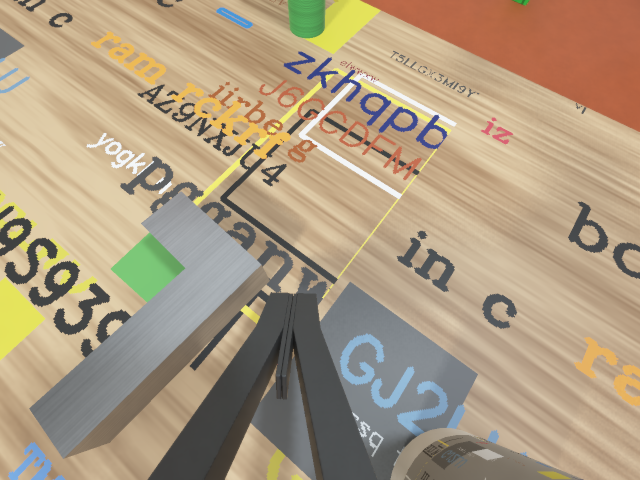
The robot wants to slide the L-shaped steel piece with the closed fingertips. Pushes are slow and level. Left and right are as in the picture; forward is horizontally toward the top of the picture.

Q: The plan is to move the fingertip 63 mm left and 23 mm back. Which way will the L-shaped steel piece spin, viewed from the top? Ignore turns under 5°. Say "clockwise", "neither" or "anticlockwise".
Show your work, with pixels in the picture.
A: The push goes from (293, 303) to (120, 366).
In the picture, it goes mostly left.
The center of mass is at (176, 307). Projected to the push's height, it's at (172, 305).
The push's line passes below the center of mass.
Pushing left, below the center of mass, turns it clockwise.
Answer: clockwise
